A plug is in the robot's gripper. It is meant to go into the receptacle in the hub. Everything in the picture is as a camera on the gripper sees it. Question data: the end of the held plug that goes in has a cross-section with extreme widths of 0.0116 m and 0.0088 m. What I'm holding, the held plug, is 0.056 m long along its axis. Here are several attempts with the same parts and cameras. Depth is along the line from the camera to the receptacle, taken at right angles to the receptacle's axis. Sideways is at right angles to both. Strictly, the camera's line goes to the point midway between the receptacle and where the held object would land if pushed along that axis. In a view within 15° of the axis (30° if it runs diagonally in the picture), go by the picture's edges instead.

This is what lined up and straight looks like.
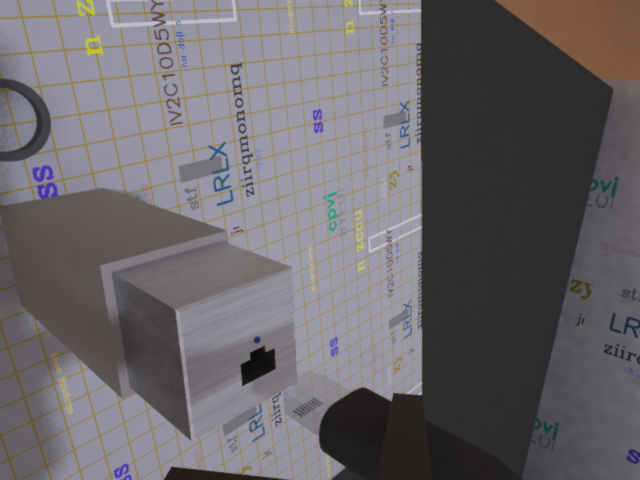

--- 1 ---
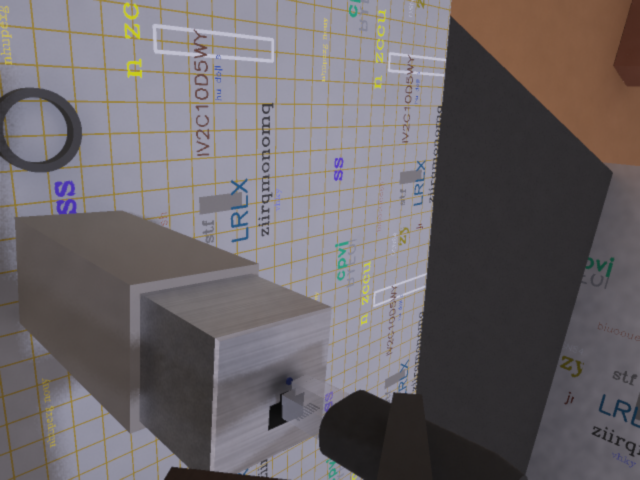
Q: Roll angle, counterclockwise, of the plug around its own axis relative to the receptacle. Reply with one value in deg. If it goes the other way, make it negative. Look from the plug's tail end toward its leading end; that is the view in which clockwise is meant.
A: 6
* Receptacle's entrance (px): (286, 410)

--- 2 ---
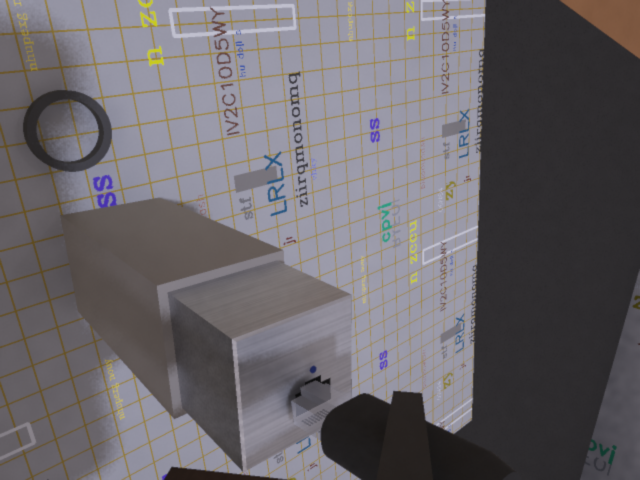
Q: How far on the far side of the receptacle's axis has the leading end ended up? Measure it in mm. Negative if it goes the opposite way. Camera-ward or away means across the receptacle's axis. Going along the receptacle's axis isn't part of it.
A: -2.1
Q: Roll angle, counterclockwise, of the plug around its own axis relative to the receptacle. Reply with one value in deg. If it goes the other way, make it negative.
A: 0
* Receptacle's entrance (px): (313, 396)
